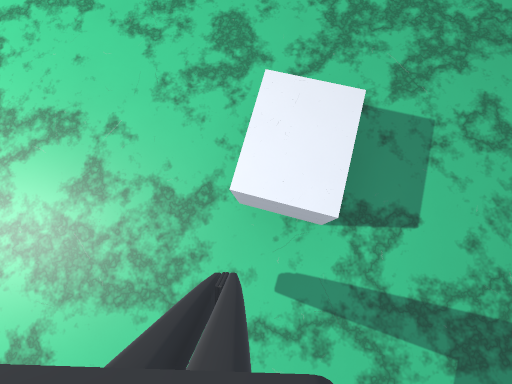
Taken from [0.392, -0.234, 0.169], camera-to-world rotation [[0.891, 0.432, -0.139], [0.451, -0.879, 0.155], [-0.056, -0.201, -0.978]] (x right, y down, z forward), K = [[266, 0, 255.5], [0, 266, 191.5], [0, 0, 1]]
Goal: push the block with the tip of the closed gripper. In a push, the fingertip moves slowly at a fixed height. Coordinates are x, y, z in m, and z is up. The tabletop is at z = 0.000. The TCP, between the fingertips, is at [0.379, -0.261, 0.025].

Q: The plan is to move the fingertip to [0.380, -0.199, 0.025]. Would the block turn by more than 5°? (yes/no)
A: no

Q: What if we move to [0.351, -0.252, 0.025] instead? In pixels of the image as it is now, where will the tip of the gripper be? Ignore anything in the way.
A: [187, 240]

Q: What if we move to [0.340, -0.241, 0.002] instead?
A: [192, 217]

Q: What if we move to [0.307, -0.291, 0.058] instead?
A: [27, 276]

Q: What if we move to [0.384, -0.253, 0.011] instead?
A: [243, 270]

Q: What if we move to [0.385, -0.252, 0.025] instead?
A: [243, 272]
